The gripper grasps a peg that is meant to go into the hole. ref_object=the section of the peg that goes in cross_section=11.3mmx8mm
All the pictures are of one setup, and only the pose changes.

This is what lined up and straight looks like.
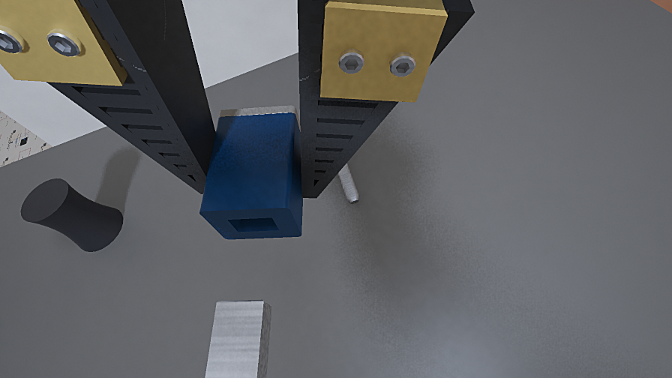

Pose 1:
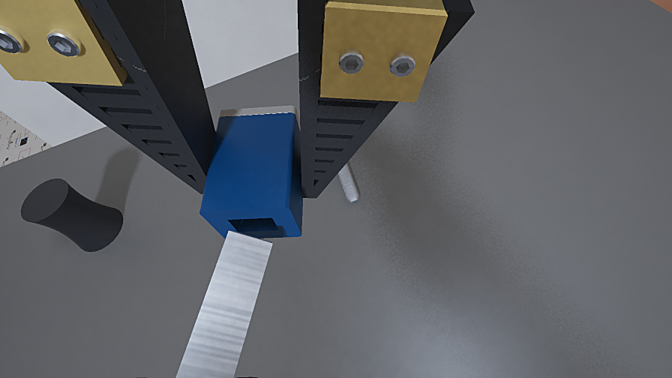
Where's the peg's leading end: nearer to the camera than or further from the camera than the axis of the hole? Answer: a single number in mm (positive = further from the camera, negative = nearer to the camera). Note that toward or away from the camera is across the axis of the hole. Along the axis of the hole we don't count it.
-2.3

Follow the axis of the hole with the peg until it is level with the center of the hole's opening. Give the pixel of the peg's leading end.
(251, 221)

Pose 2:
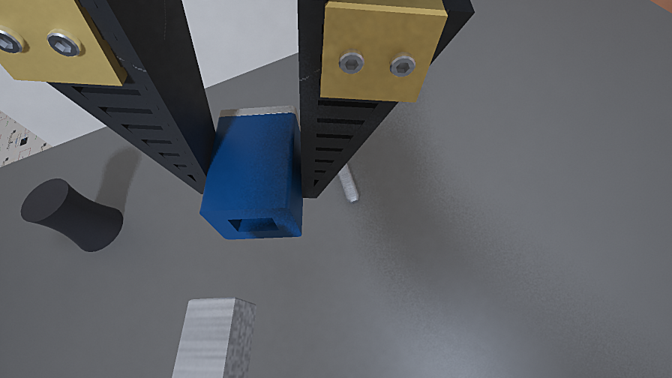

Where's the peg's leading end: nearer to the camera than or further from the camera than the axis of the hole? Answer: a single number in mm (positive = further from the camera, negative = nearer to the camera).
-11.5

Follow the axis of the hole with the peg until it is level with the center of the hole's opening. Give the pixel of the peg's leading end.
(237, 205)

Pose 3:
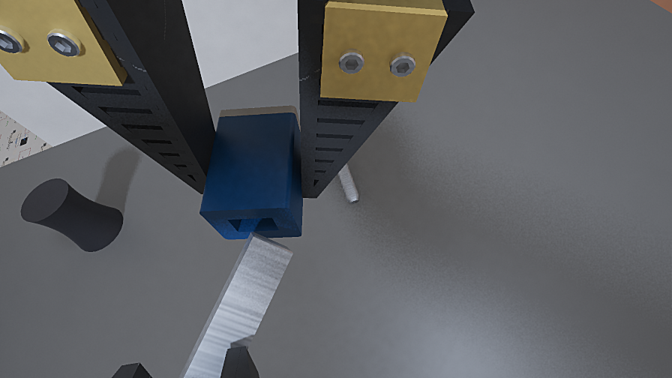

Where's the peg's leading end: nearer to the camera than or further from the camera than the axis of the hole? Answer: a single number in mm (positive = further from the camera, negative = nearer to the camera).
-1.2

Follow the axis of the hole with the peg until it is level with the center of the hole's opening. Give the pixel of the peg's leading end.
(273, 224)

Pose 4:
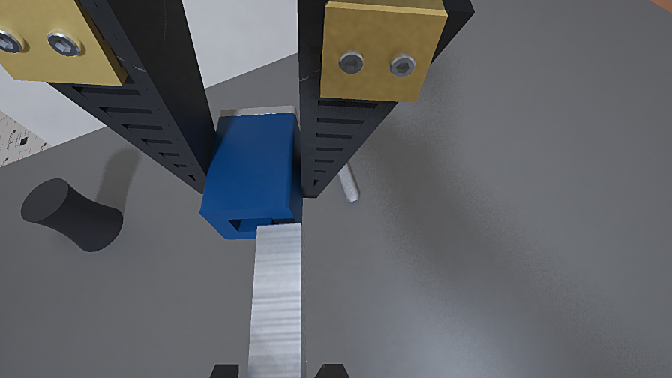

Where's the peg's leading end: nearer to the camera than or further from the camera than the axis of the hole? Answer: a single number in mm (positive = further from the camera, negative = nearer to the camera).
-3.8

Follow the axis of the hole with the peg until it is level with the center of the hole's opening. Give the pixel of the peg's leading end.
(282, 221)

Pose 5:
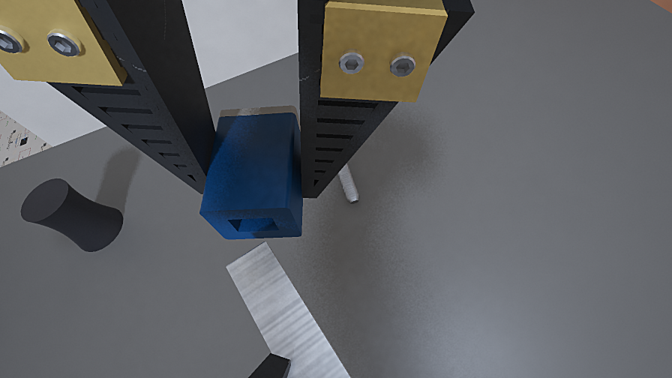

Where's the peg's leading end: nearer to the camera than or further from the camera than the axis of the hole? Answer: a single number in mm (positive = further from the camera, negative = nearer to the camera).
-0.3

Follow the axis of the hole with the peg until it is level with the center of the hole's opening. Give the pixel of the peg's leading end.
(253, 224)

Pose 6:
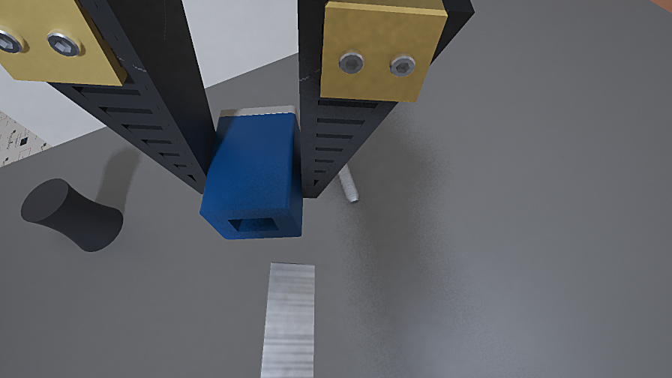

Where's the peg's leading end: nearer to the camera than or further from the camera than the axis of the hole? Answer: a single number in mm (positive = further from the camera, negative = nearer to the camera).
1.0

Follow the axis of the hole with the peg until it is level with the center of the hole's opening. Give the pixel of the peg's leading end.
(293, 229)

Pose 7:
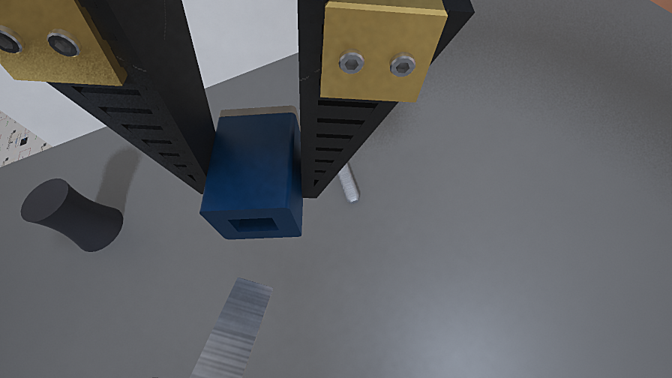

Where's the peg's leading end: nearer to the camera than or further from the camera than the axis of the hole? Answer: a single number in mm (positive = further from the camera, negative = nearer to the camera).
22.1

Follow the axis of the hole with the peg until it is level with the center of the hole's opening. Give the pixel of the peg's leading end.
(257, 251)
